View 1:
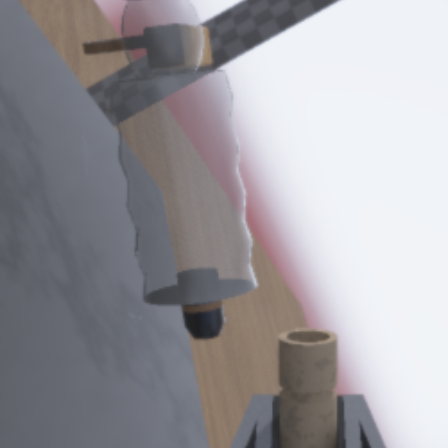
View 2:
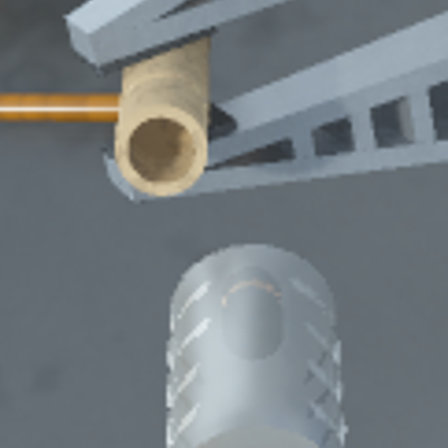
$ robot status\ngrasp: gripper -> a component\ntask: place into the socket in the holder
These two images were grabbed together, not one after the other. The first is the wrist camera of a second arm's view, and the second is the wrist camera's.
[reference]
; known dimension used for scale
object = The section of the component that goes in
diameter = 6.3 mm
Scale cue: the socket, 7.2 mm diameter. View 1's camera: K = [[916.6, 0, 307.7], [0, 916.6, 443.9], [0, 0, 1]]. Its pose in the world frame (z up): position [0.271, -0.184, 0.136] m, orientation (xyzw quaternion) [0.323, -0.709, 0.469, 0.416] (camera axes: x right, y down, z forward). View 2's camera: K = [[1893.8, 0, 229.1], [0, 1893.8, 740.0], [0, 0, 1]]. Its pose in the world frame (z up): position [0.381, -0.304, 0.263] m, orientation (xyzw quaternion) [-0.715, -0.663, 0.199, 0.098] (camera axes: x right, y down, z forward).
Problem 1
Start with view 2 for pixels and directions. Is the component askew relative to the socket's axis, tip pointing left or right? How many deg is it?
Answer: 0.6° left
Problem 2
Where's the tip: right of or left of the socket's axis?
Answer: Right
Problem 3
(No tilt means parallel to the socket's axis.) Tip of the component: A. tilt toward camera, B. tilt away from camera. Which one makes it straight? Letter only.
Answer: B
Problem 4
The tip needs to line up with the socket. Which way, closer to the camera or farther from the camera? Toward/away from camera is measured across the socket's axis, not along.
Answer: Closer
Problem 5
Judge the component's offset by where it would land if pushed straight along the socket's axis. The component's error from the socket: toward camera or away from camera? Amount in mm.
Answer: Away from camera, 13.7 mm.
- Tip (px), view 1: (206, 336)
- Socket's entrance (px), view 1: (308, 336)
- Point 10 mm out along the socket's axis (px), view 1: (308, 275)
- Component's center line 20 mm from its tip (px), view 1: (187, 204)
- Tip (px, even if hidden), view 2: (251, 283)
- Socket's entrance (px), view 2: (161, 151)
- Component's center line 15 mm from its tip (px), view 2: (253, 361)
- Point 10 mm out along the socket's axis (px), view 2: (158, 189)
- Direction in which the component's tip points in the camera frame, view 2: [-0.01, -0.71, 0.71]
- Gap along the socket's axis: 1.8 mm
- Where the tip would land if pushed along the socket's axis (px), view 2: (251, 276)
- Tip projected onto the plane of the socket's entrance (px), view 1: (207, 347)
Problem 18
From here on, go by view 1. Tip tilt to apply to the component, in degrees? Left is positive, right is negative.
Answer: +5.8°
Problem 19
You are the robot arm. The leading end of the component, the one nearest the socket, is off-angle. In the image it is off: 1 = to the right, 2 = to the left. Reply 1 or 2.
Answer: 1
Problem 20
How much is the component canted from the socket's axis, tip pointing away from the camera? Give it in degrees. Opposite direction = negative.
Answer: -1.3
